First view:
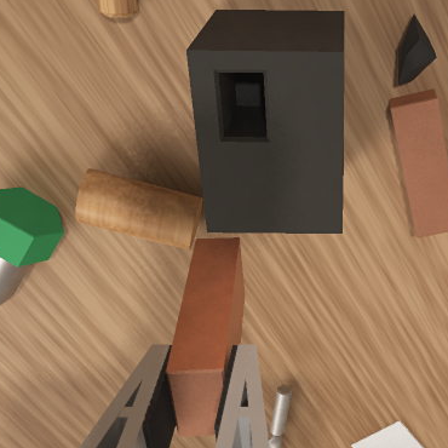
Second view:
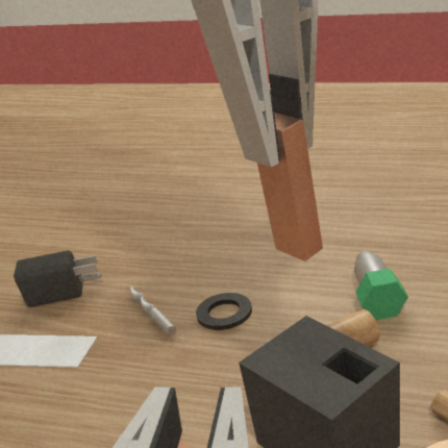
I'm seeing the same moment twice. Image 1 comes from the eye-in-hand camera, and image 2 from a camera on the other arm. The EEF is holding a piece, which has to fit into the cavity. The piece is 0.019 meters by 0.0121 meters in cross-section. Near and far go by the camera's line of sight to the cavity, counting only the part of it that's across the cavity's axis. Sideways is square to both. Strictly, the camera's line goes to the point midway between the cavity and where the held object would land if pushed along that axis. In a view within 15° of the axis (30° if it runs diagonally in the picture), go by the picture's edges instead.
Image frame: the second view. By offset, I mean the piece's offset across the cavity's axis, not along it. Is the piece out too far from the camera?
Yes
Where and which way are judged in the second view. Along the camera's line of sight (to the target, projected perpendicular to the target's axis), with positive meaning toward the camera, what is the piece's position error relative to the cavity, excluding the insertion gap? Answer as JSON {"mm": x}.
{"mm": -22}
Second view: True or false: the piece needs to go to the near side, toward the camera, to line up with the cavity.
True
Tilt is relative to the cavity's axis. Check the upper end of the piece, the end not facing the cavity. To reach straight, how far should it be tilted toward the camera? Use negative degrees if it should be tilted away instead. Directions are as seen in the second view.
-3°
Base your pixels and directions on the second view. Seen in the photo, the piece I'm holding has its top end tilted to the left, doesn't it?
Yes
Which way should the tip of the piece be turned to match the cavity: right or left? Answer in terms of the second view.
Left
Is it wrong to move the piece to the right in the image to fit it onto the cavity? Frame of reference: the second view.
No
